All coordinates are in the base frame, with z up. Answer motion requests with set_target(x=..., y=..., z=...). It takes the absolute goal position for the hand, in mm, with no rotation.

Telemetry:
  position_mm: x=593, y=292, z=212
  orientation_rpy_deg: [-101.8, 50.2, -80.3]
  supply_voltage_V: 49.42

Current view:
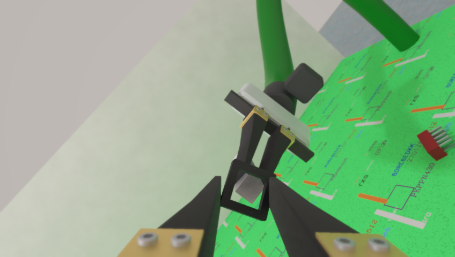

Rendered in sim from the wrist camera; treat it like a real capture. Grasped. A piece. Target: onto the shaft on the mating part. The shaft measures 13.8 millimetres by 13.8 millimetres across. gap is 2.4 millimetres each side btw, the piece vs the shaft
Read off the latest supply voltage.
49.42 V
